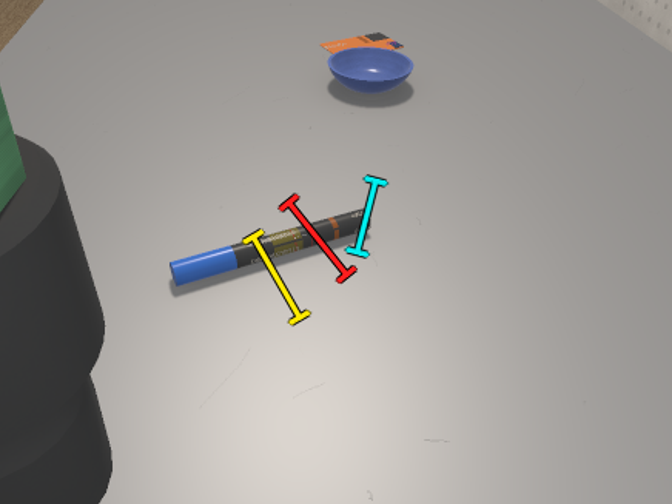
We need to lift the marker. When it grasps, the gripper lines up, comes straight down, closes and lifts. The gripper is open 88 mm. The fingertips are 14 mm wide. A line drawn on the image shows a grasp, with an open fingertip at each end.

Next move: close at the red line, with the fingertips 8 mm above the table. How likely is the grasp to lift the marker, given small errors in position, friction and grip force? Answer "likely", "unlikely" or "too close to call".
likely
